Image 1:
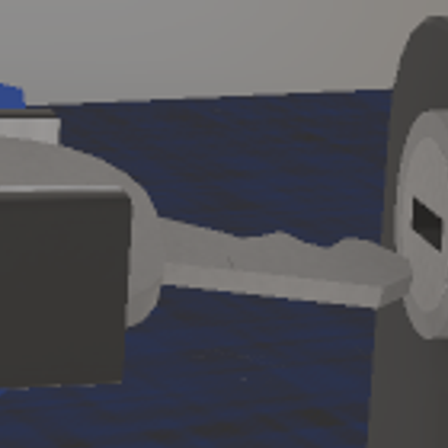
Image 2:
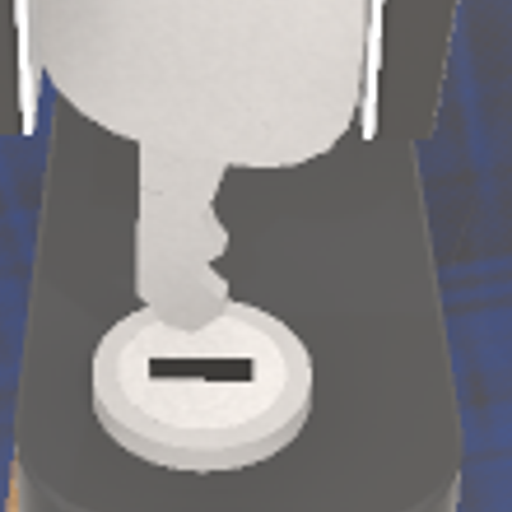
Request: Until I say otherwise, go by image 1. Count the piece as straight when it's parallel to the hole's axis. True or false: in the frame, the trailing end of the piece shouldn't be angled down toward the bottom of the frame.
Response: False

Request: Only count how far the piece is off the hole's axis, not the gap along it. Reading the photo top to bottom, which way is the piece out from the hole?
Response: Toward the bottom

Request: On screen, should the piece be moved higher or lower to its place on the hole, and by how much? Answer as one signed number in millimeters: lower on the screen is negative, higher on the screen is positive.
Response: +4 mm
